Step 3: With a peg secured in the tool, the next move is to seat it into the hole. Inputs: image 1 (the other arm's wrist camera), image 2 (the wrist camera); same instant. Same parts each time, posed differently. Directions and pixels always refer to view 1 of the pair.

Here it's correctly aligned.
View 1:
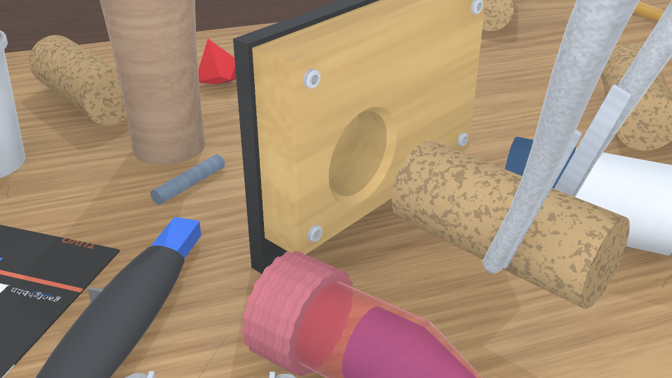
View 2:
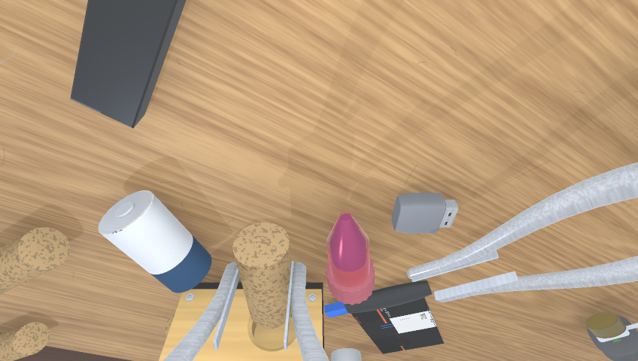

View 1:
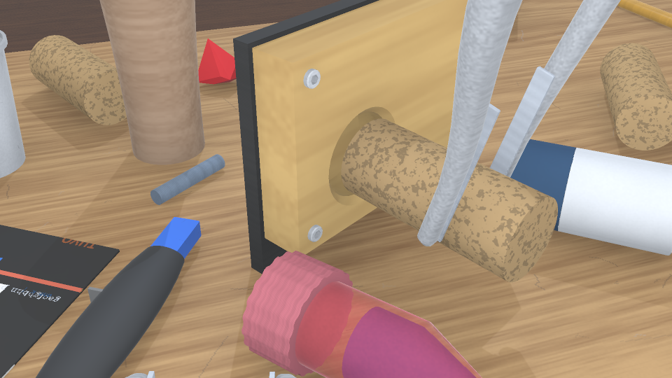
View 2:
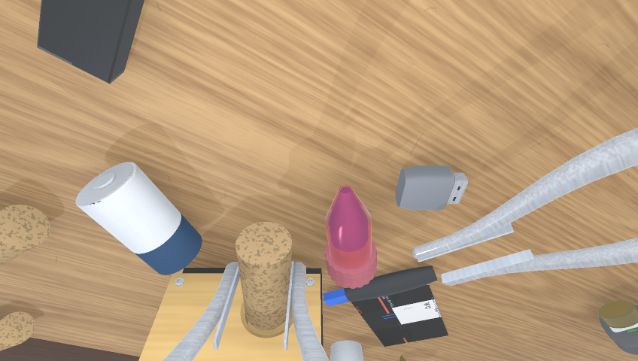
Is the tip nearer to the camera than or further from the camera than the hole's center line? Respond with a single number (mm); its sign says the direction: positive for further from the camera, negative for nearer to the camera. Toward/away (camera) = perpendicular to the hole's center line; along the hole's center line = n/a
0.1
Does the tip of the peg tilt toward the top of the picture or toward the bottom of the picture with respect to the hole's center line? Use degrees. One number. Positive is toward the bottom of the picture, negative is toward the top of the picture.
-3
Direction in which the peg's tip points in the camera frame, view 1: [-0.70, -0.40, 0.59]
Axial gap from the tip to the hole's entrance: 1.5 mm
